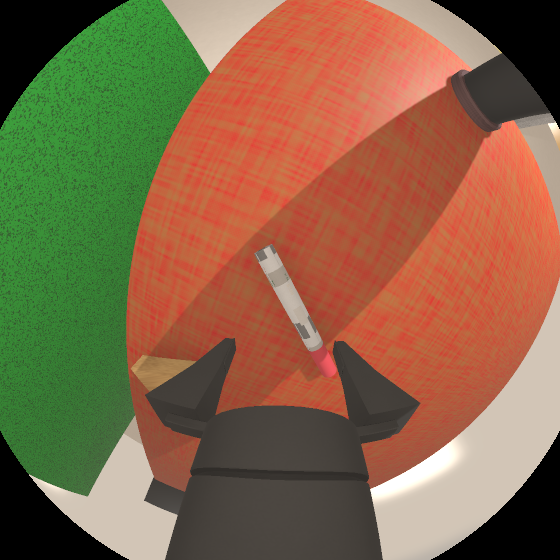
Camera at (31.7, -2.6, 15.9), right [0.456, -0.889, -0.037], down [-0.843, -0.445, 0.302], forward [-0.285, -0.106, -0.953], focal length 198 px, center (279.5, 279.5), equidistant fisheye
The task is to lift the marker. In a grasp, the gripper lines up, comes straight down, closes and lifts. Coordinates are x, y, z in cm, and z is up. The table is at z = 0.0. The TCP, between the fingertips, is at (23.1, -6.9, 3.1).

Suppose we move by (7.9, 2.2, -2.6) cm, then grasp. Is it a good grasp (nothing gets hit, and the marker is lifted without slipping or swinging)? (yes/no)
no

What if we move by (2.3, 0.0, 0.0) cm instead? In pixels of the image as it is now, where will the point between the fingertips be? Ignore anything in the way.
(299, 324)

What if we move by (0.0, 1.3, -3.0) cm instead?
(272, 321)
